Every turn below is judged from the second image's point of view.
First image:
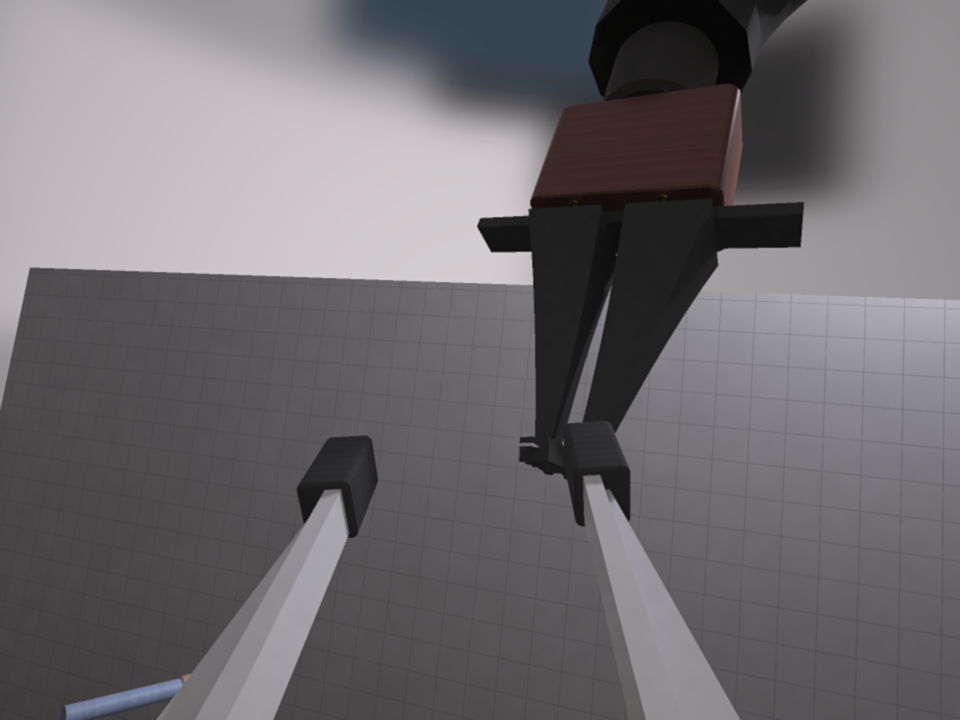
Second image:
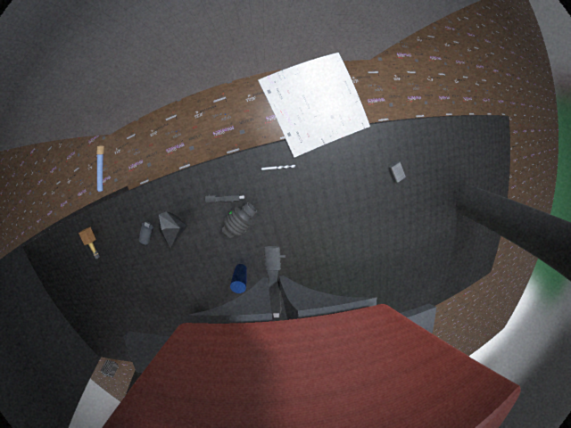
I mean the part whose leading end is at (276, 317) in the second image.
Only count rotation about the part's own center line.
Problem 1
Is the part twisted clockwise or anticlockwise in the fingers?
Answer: Clockwise
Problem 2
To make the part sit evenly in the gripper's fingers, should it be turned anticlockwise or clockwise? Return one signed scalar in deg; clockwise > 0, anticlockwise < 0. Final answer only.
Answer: -10
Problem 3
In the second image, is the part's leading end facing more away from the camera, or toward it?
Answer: Away
